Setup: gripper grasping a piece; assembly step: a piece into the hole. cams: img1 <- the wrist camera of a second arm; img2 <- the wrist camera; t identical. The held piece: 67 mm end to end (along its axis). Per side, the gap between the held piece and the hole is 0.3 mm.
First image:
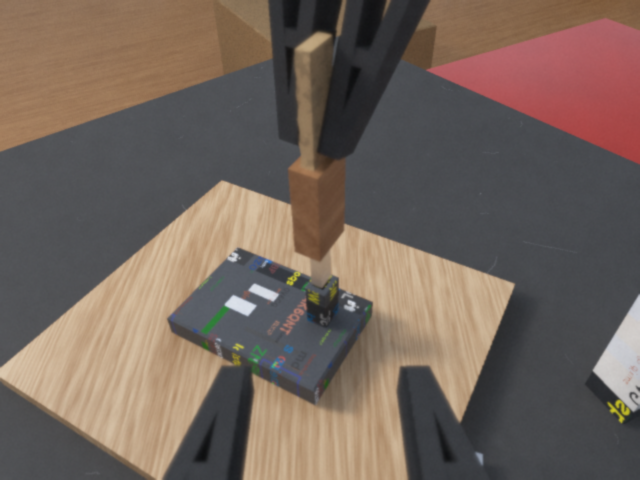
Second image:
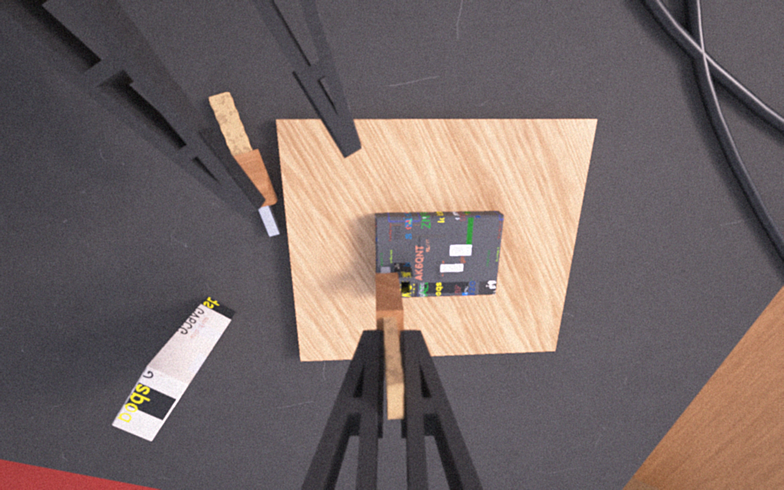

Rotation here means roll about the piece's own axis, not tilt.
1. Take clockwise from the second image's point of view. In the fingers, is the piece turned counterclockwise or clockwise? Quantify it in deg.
0°
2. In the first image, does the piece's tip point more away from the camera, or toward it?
away
